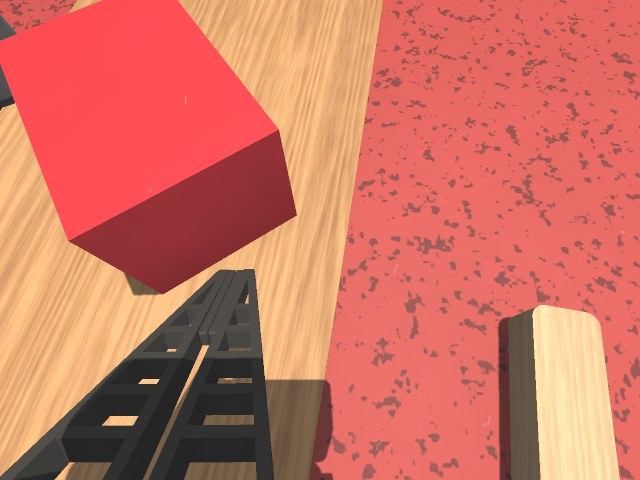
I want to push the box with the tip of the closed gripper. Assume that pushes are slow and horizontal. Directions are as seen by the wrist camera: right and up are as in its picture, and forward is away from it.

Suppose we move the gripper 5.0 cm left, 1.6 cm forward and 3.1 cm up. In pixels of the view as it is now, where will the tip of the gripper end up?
(114, 189)

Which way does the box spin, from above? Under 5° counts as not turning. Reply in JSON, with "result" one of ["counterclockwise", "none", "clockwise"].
{"result": "clockwise"}
